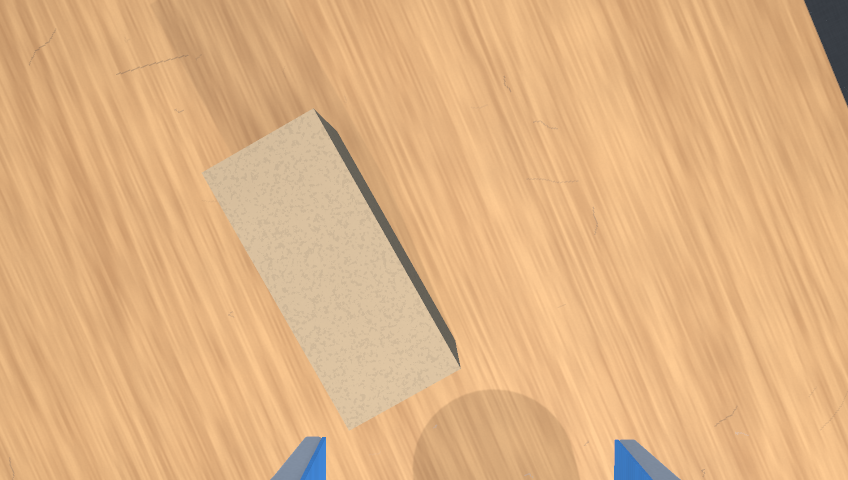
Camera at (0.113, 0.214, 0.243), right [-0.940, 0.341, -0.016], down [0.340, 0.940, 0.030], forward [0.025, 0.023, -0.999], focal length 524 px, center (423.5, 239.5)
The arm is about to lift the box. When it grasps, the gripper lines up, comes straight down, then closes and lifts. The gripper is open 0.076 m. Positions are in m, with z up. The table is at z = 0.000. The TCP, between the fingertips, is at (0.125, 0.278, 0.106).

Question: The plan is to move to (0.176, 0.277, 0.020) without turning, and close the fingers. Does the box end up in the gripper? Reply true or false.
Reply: false

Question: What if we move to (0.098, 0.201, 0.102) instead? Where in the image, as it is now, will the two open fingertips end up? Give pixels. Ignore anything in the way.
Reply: (325, 161) and (608, 161)

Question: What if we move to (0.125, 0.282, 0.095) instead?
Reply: (340, 462) and (605, 464)

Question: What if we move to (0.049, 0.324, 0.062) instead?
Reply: (603, 458) and (823, 460)

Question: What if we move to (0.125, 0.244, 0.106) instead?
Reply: (282, 347) and (571, 349)

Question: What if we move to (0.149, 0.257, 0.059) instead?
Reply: (270, 372) and (483, 373)

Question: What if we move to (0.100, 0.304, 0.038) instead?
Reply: (442, 426) and (635, 428)

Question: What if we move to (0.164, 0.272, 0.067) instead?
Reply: (238, 433) and (460, 434)
